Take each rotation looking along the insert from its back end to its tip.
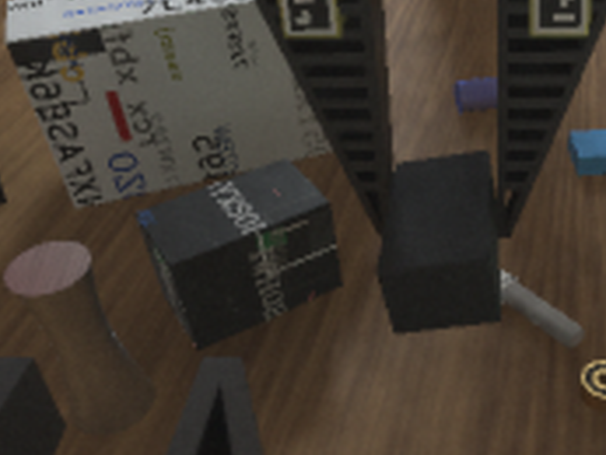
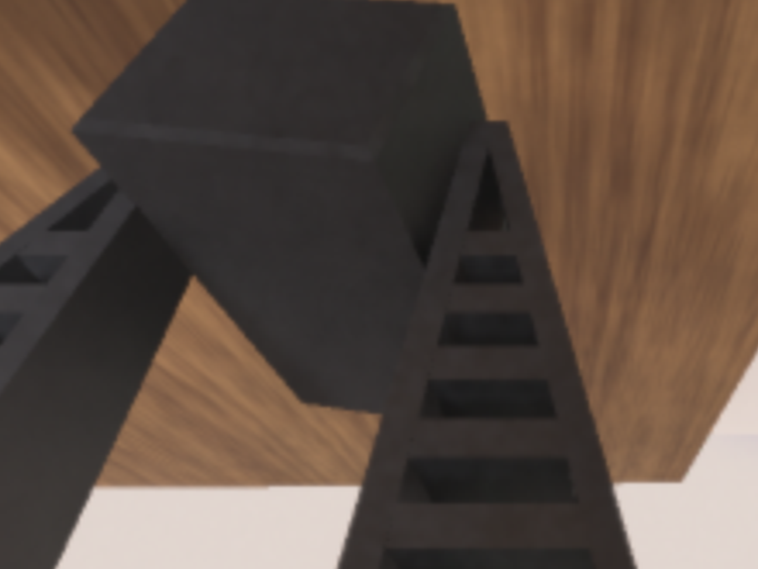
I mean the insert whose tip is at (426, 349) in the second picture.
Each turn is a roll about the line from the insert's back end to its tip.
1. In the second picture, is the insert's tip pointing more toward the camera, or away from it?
Away
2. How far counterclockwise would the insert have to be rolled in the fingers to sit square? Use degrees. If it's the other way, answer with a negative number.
8
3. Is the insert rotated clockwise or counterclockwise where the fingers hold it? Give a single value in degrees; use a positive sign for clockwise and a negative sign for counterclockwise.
8
